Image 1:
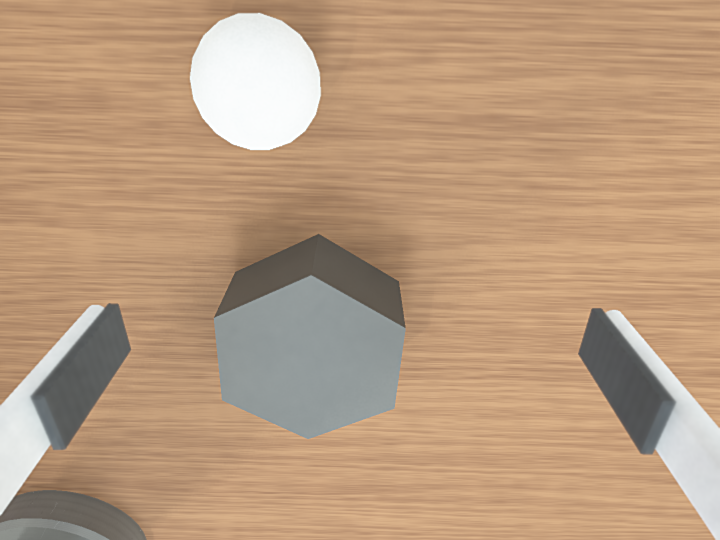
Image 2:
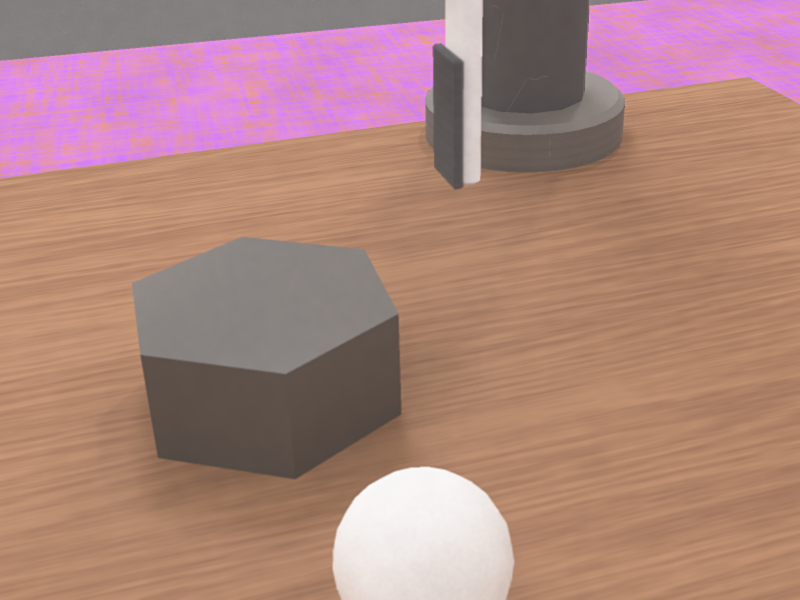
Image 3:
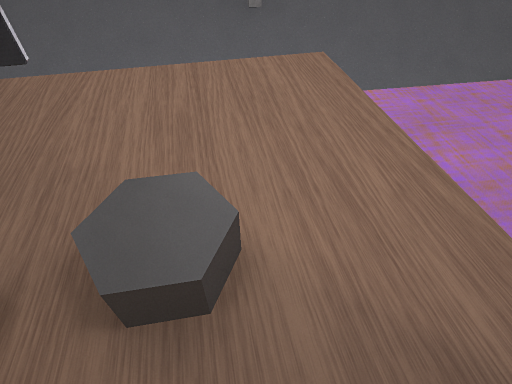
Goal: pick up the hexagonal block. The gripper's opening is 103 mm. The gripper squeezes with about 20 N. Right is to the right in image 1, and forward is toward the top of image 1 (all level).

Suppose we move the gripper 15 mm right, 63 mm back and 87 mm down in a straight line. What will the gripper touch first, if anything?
The hexagonal block
